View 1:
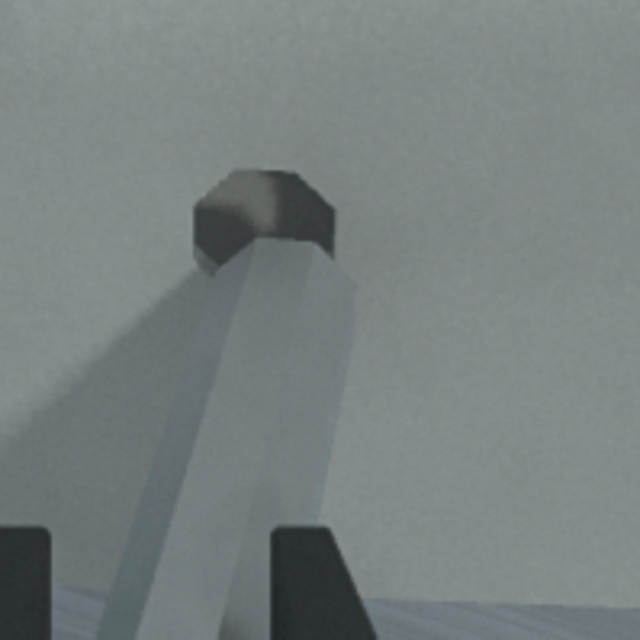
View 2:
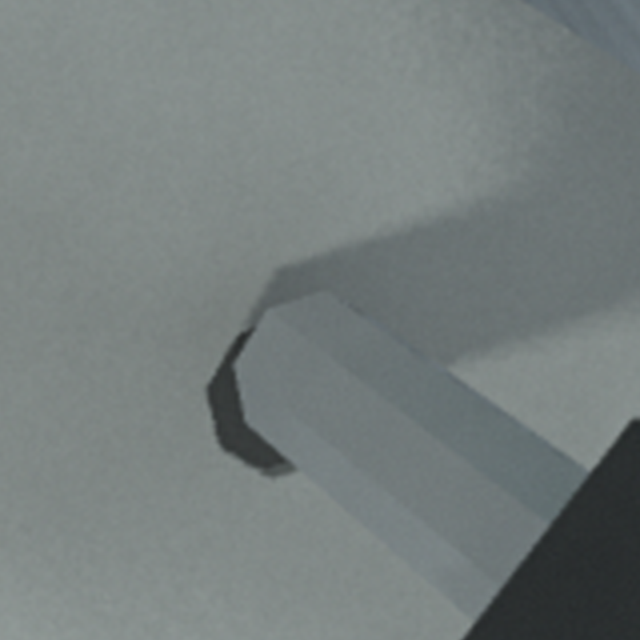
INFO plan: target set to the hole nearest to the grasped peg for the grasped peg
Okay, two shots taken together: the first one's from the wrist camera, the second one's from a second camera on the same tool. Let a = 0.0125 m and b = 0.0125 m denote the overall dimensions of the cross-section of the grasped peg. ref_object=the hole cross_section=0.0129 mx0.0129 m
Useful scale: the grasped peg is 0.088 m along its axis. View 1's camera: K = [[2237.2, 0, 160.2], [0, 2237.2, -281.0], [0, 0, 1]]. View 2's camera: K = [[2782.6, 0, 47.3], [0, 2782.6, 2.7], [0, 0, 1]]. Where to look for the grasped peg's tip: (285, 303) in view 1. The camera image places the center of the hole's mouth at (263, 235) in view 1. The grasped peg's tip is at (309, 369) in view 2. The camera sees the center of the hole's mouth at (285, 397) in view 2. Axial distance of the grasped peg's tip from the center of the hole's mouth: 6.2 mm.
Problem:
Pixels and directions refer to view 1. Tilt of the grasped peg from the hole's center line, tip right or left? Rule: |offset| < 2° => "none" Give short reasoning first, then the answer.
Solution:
Tip at (285, 303)
30 mm back along its center line: (234, 498)
If it were straight, that would be at (284, 514)
The difference has a component of 50.8 px left
At about 13.13 px/mm, that's 50.8 / 13.13 = 3.9 mm
Its rear end leans asin(3.9 / 30) = 7° that way, so its tip points right
So: Right

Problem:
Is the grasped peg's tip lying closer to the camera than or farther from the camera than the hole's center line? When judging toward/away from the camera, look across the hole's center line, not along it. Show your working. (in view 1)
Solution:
View 1: tip at (285, 303), hole at (263, 235)
View 2: tip at (309, 369), hole at (285, 397)
Let g be the gap along the axis, d the offset away from view 1's camera, and s the offset to the right in view 1
s ≈ 2.0 mm
In view 1 it looks 5.9 mm out along the axis: 0.49 g + 0.87 d - 0.01 s = 5.9
In view 2 it looks -2.9 mm across the axis (down is positive): -0.99 d + 0.13 s = -2.9
Solving: g = 6.4 mm, d = 3.2 mm
So: Farther

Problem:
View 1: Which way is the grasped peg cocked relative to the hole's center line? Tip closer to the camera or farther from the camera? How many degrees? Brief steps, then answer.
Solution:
If it were straight, the grasped peg would be seen about 31° from end-on
It's seen about 30° from end-on
Its rear end leans 31 - 30 = 1° closer to the camera, so its tip points farther from the camera
So: 1° farther
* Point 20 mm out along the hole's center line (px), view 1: (261, 357)
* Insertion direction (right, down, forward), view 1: [0.06, -0.29, 0.96]
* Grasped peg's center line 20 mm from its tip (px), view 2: (418, 455)
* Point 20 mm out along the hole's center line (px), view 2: (368, 460)
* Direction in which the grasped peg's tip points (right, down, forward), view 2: [-0.32, -0.20, 0.93]
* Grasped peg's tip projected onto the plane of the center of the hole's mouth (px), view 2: (285, 352)
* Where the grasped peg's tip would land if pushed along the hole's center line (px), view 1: (285, 267)

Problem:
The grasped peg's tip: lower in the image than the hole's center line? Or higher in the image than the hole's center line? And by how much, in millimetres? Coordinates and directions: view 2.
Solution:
3.8 mm higher

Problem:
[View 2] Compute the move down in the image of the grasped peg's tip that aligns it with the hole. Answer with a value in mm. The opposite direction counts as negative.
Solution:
3.8
